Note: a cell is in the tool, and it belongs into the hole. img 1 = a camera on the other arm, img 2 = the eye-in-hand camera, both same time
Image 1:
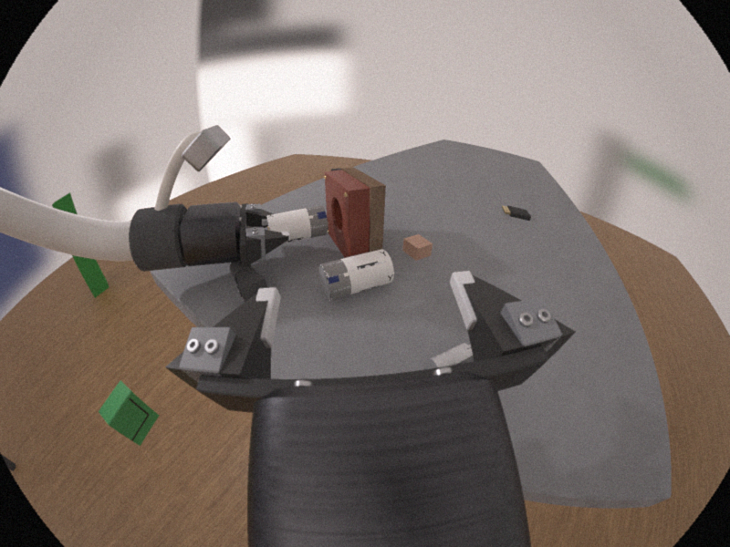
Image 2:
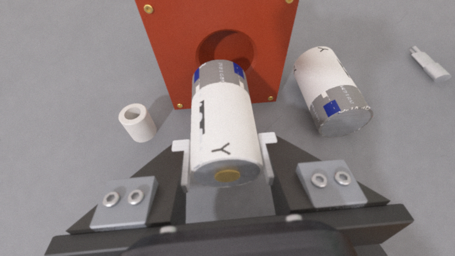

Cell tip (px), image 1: x=324, y=220
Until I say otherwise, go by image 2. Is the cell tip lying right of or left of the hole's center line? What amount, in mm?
Left, 6 mm
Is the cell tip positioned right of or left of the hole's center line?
Left
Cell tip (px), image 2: x=219, y=81
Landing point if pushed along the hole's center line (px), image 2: x=218, y=68
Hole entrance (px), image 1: x=336, y=214
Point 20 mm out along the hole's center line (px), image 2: x=229, y=80
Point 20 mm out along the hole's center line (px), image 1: x=319, y=217
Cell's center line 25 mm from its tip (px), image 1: x=302, y=224
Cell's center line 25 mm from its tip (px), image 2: x=222, y=113
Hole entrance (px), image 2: x=226, y=59
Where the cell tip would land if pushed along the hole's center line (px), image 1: x=335, y=218
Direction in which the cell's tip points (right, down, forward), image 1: [0.91, -0.23, 0.34]
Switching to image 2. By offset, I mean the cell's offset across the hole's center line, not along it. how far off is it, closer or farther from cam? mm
farther, 6 mm
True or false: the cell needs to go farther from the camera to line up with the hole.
False
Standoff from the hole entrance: 13 mm
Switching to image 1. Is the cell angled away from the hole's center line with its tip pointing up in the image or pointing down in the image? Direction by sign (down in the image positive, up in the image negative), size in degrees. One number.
0
